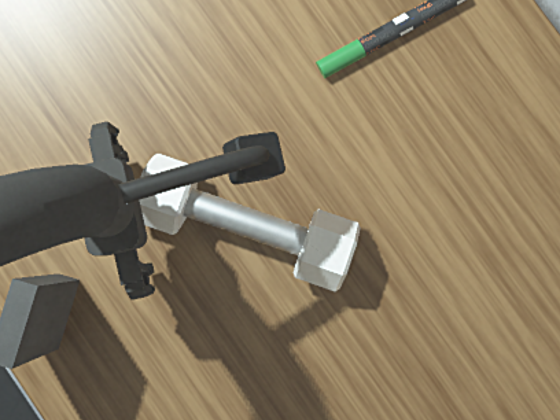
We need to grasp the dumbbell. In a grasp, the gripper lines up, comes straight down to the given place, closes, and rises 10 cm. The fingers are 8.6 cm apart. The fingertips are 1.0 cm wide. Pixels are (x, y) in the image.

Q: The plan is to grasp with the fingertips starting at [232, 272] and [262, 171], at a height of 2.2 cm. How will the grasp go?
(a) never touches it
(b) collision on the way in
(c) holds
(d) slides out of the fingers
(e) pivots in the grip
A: c
